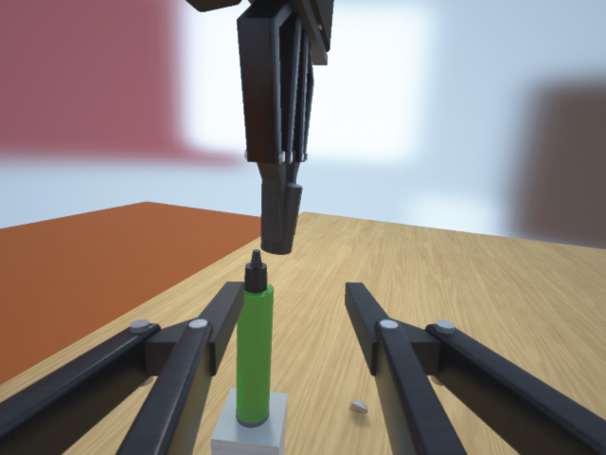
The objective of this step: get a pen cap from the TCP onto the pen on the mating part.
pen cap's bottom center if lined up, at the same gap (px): (256, 246)
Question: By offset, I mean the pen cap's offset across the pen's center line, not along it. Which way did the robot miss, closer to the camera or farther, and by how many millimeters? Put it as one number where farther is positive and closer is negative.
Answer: -3.6 mm
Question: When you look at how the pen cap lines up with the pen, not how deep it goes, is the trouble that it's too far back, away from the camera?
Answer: No
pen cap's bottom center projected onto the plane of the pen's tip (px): (275, 252)
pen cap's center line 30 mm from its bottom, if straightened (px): (278, 195)
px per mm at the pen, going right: 1.8
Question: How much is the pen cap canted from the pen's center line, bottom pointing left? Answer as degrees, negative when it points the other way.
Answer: 6
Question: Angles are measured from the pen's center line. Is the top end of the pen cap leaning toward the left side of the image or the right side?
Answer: Right side
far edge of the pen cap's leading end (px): (275, 244)
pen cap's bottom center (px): (276, 249)
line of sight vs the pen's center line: 71°
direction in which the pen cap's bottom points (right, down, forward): [-0.16, 0.95, 0.25]
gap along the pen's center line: 2.1 mm
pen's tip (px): (256, 250)
